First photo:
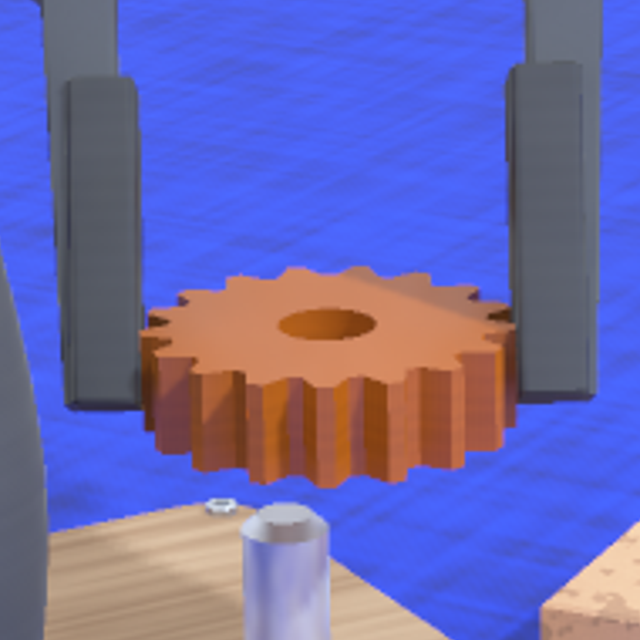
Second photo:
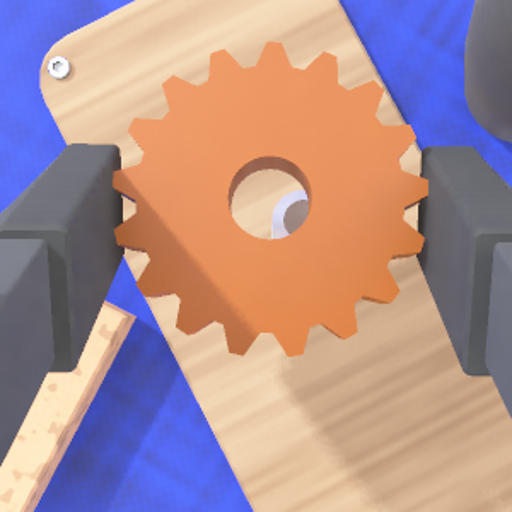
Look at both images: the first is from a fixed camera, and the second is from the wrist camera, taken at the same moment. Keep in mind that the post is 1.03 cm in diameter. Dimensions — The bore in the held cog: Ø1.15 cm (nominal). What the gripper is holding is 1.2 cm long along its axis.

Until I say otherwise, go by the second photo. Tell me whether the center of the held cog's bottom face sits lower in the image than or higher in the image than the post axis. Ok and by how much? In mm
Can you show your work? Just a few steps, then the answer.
Lower end at (270,207), post at (303,220)
Gap along the axis ≈ 11.9 mm
Pushed straight on, it lands at (270,215)
Its miss has a component of 4.4 px toward the top of the picture
Scale that way ≈ 6.18 px/mm
Offset = 4.4 / 6.18 = 0.7 mm
Answer: 0.7 mm higher

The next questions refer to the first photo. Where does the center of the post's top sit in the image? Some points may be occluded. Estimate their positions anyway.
(284,513)

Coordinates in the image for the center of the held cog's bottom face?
(328,420)

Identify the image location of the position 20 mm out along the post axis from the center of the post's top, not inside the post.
(280,355)

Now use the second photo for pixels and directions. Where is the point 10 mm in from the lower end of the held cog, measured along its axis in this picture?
(270,199)

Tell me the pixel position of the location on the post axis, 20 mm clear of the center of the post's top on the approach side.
(308,205)

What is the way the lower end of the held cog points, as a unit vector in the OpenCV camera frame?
[0.01, 0.10, 1.00]

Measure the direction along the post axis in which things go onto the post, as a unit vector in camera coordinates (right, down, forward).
[0.01, 0.10, 1.00]

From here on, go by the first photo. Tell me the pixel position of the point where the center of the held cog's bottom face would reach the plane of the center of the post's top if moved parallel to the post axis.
(330,514)
